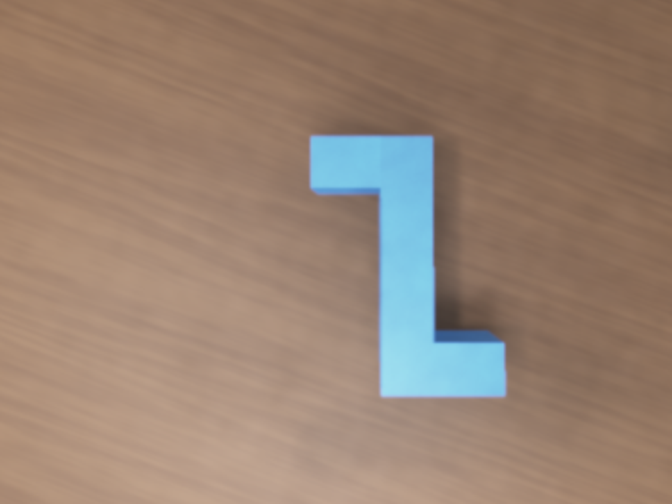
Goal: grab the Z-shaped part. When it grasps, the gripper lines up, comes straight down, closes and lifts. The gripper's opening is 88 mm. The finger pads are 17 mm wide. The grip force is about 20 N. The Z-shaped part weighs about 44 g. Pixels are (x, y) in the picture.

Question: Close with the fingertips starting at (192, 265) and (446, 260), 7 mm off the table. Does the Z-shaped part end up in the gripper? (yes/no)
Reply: yes
